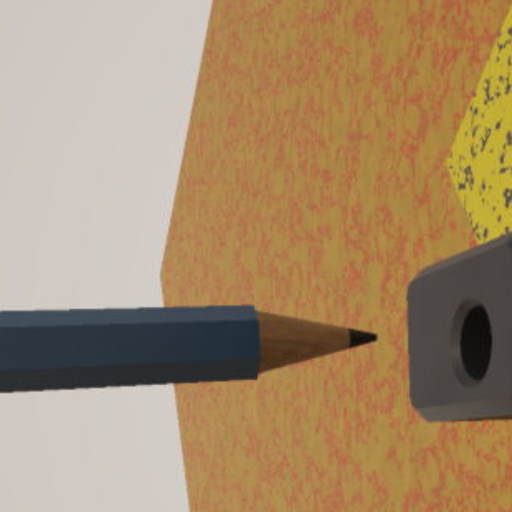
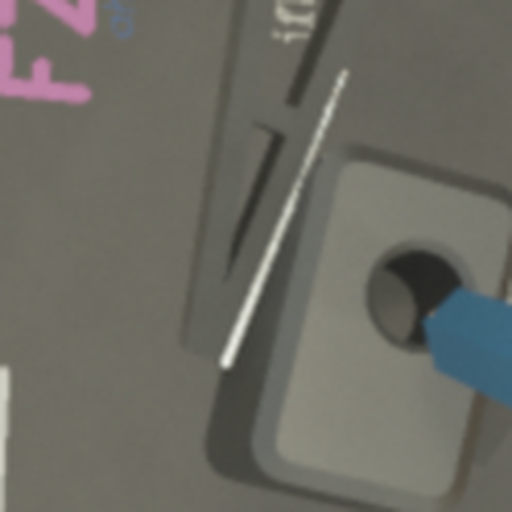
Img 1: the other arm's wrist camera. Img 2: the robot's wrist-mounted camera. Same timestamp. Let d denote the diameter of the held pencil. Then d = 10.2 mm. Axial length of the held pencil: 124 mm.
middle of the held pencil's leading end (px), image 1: (376, 337)
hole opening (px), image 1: (470, 342)
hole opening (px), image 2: (421, 296)
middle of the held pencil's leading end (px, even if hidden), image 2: (432, 319)
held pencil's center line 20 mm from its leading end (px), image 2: (477, 338)
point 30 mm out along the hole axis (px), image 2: (488, 276)
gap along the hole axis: 13 mm
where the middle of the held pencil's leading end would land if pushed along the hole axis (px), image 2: (405, 326)
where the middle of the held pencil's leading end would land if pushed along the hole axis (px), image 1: (457, 338)
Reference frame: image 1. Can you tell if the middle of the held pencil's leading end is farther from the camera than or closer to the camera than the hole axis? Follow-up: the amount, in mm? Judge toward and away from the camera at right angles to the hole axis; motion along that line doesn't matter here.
4 mm farther
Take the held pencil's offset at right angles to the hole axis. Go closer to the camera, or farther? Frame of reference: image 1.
Closer.
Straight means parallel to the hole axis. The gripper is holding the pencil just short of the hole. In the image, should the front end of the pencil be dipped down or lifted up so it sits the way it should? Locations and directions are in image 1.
down
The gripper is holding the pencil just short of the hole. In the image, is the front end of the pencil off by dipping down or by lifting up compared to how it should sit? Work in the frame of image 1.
up
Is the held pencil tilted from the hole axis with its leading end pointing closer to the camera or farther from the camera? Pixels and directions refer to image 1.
closer
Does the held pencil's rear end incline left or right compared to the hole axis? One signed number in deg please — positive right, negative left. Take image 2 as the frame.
0
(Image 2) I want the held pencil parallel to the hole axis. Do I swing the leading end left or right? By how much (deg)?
0 degrees
